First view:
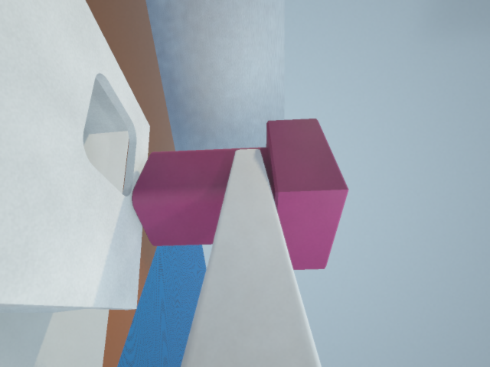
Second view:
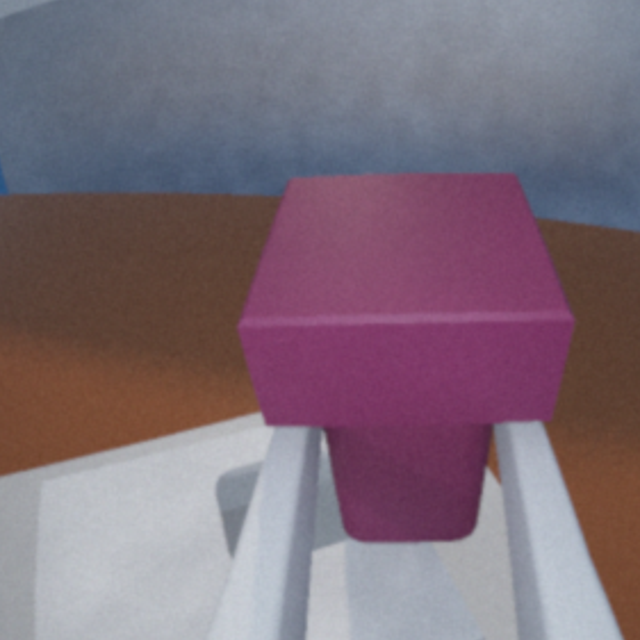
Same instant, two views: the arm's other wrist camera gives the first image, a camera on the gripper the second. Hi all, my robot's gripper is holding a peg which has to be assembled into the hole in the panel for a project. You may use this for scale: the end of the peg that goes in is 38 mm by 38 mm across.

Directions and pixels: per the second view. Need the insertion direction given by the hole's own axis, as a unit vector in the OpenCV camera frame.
[0.02, 0.81, 0.59]
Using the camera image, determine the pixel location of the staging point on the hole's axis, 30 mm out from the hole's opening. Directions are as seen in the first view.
(190, 132)
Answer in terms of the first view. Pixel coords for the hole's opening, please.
(115, 138)
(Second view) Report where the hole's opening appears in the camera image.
(283, 503)
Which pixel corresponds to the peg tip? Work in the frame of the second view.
(409, 487)
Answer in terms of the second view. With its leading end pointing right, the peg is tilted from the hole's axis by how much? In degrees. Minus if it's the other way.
1.4
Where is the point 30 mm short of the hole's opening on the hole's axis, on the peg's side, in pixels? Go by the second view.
(265, 433)
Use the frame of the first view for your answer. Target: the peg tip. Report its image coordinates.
(153, 198)
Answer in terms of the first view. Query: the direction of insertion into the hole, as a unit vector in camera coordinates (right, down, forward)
[-0.99, 0.10, -0.05]
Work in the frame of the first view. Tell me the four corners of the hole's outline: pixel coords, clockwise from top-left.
(98, 63), (137, 130), (130, 202), (79, 152)
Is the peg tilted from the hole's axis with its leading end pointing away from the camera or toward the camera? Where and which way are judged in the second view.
Away
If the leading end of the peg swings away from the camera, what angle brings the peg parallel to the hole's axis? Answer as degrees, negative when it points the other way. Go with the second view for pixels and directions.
-5.5
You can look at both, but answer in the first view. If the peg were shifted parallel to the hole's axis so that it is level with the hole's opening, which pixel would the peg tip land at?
(145, 199)
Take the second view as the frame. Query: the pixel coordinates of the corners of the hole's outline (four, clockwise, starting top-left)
(211, 474), (326, 443), (367, 534), (233, 573)
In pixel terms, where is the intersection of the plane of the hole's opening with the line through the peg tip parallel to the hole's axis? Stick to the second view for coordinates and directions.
(409, 495)
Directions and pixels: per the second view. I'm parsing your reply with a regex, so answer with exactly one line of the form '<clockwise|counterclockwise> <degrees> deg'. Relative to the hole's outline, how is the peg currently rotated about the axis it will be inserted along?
clockwise 22.0 deg
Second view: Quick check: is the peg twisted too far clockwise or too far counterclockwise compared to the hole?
clockwise
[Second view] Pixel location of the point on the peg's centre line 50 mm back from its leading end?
(407, 364)
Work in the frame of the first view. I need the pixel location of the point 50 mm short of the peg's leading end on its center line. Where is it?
(251, 194)
